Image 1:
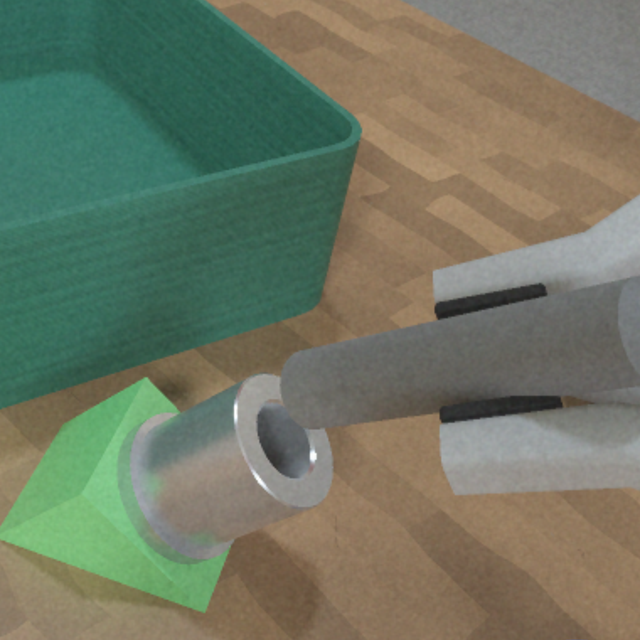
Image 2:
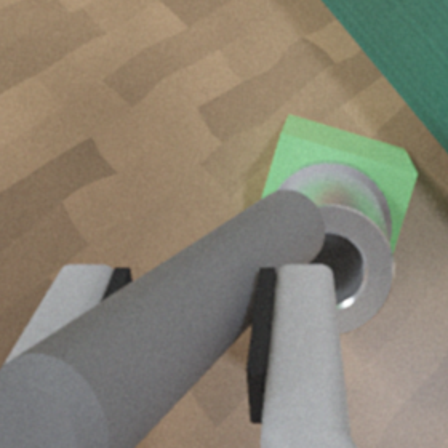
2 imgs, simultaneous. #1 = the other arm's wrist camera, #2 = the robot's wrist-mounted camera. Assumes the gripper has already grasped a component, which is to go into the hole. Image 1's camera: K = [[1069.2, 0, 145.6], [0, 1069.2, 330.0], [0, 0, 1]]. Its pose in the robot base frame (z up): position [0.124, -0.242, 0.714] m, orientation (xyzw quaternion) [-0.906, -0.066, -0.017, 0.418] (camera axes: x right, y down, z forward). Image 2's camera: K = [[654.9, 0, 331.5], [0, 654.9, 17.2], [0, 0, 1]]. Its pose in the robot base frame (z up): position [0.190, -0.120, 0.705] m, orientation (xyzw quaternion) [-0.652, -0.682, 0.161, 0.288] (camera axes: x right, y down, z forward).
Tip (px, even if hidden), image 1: (302, 390)
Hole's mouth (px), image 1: (286, 439)
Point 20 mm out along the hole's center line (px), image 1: (367, 402)
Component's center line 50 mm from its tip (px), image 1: (557, 345)
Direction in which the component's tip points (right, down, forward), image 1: [-0.57, 0.17, 0.80]
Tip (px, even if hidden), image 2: (292, 224)
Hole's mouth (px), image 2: (328, 270)
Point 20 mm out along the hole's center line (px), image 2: (327, 315)
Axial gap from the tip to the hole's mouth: 19 mm
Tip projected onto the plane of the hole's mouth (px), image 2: (297, 195)
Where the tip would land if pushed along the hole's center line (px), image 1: (225, 428)
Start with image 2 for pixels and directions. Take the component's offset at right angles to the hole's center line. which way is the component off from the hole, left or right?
left
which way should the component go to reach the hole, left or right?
right
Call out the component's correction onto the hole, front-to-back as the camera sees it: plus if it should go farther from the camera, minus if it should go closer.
+15 mm
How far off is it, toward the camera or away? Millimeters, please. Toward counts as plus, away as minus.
+15 mm
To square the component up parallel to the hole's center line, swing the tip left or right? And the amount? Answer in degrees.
Left, 17.3°
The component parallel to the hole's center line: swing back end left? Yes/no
No
